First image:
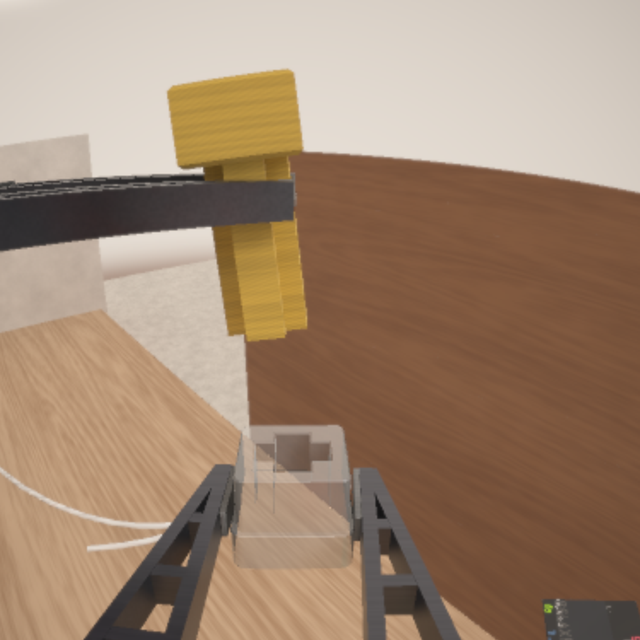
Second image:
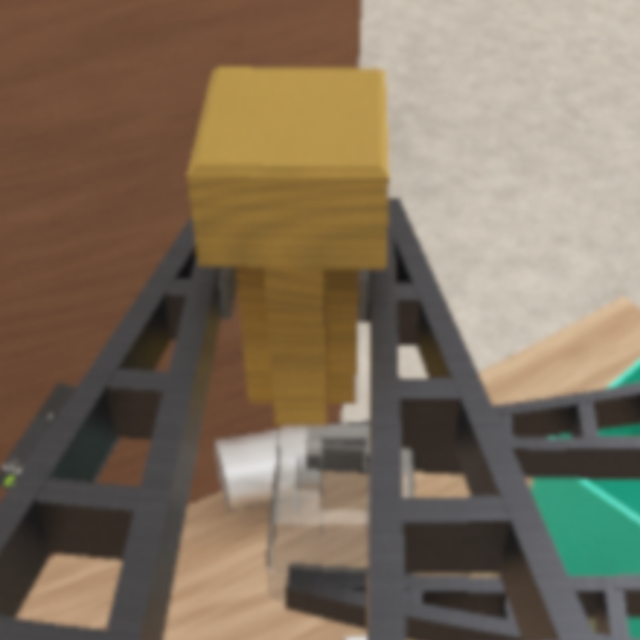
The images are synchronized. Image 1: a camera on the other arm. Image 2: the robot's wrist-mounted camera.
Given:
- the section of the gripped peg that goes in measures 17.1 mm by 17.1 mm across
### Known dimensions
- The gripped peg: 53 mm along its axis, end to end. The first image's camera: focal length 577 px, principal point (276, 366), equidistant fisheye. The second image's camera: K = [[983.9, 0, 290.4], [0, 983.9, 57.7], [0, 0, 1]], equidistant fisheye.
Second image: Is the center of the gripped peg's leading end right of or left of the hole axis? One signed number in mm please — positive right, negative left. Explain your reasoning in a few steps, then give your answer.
Tip at (303, 384), hole at (343, 472)
Gap along the axis ≈ 27.8 mm
Pushed straight in, it lands at (306, 492)
Its miss has a component of 37.7 px left
Scale that way ≈ 5.53 px/mm
Offset = 37.7 / 5.53 = 6.8 mm
Answer: -6.8

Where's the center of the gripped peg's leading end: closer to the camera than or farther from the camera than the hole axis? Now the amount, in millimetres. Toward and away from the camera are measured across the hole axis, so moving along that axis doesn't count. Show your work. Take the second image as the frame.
The second image: tip at (303, 384), hole at (343, 472)
The first image: tip at (268, 326), hole at (292, 450)
Let g be the gap along the axis, d the offset away from the second image's camera, and s the offset to the right in the second image
s ≈ -6.8 mm
In the second image it looks 14.2 mm out along the axis: 0.65 g + 0.76 d + 0.02 s = 14.2
In the first image it looks 27.4 mm out along the axis: 0.86 g + 0.01 d - 0.51 s = 27.4
Solving: g = 27.9 mm, d = -5.0 mm
Answer: 5.0 mm closer

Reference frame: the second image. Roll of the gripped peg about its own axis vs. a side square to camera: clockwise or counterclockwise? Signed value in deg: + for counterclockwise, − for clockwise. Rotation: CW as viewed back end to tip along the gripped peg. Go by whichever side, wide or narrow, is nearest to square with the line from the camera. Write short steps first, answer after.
Across its tip, its midline runs from (250, 383) to (356, 385)
Square to the camera, that would run from (250, 386) to (356, 382)
So it's rolled about 5° clockwise
Answer: -5

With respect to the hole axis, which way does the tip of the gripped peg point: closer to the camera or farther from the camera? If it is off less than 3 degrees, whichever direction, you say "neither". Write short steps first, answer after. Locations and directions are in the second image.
If it were straight, the gripped peg would be seen about 45° from end-on
It's seen about 40° from end-on
Its back end leans 45 - 40 = 5° closer to the camera, so its tip points farther from the camera
Answer: Farther
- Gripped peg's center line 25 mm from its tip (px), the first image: (253, 214)
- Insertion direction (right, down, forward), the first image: [0.02, 0.92, 0.38]
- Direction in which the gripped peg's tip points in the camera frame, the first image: [0.12, 0.92, 0.37]
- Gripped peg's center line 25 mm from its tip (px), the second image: (299, 274)
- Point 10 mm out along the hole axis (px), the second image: (344, 436)
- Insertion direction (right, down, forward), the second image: [0.02, 0.90, 0.43]
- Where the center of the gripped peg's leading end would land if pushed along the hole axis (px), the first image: (272, 436)
